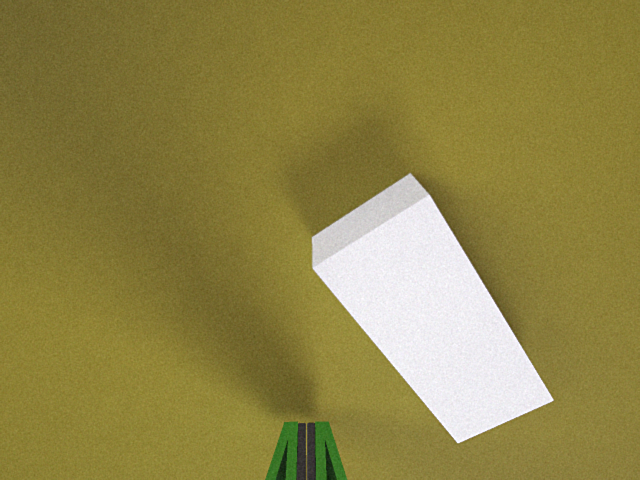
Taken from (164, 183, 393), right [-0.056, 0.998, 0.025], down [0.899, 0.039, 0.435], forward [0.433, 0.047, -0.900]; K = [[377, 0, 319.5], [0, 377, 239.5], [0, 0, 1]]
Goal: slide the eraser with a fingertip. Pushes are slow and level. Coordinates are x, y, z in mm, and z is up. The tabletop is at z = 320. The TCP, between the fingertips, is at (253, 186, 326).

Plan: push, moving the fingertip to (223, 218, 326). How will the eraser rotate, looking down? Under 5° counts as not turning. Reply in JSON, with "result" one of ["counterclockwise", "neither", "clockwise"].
{"result": "counterclockwise"}
